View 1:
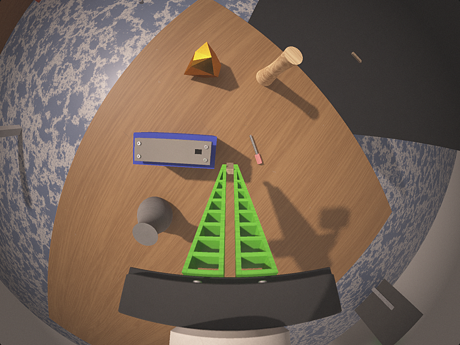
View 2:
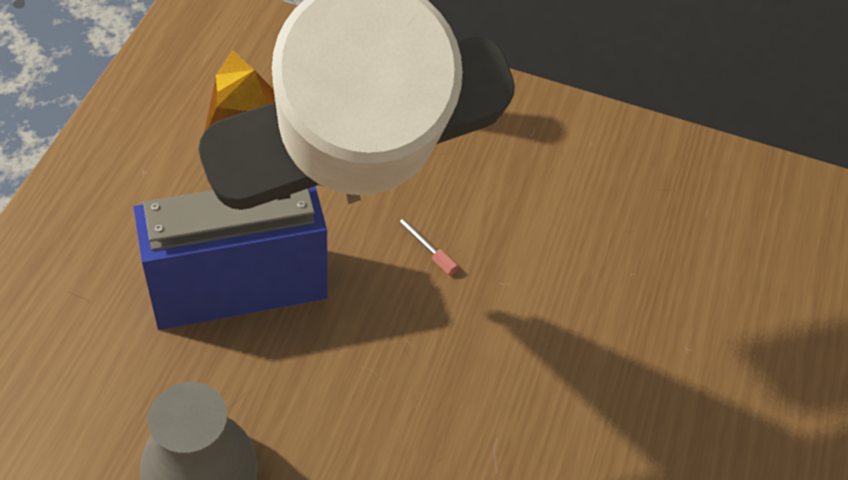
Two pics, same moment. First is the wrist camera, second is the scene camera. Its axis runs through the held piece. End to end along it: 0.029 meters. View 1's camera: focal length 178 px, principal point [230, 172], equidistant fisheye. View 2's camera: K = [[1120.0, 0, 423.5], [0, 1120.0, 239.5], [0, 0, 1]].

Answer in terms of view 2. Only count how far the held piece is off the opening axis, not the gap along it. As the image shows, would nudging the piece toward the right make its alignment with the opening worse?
Yes

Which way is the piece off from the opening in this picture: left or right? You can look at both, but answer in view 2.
right

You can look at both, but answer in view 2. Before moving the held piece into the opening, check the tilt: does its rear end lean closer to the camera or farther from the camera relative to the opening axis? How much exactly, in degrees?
Unclear from this view: somewhere between 20 deg closer and 9 deg farther. I'd look again from closer, or from another side.

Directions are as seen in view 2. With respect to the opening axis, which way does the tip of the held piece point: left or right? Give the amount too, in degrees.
Can't tell exactly from this view: somewhere between 11 deg left and 17 deg right. A closer look or another angle would help.

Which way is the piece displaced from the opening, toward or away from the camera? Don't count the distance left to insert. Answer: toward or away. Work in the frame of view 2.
toward

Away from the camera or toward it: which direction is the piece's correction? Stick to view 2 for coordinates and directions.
Away from the camera.
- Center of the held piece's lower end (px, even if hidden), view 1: [229, 164]
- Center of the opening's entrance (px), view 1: [198, 151]
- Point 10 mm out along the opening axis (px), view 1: [198, 152]
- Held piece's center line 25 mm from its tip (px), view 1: [229, 170]
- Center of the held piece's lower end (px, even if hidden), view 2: [353, 199]
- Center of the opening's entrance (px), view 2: [283, 195]
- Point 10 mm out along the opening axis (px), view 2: [283, 183]
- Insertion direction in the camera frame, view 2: [-0.07, 0.58, 0.81]
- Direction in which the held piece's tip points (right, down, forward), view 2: [0.06, 0.51, 0.86]
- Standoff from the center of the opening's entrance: 2.0 mm
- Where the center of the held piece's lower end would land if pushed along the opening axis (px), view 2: [353, 201]
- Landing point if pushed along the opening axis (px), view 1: [229, 164]
